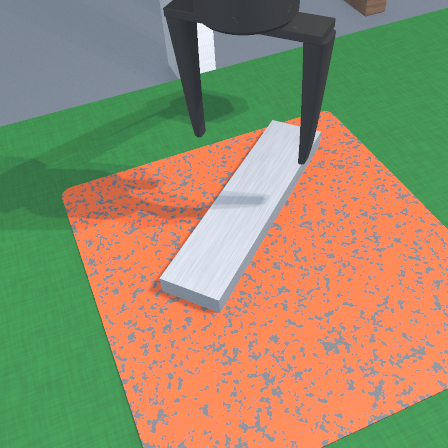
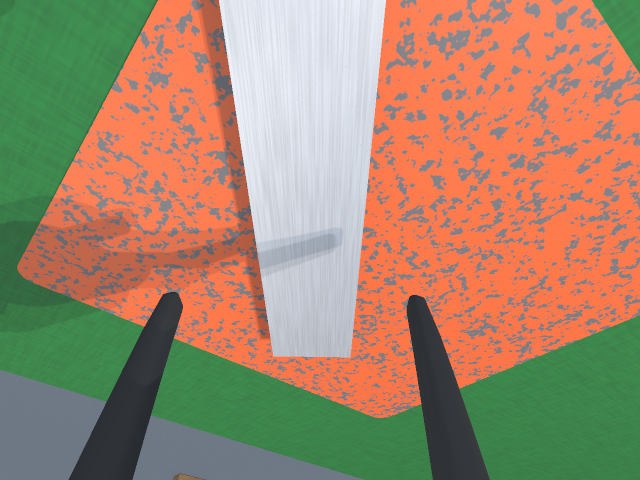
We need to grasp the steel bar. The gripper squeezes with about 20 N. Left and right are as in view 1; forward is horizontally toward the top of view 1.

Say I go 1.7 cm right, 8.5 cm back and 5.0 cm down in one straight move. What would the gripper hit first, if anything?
The steel bar
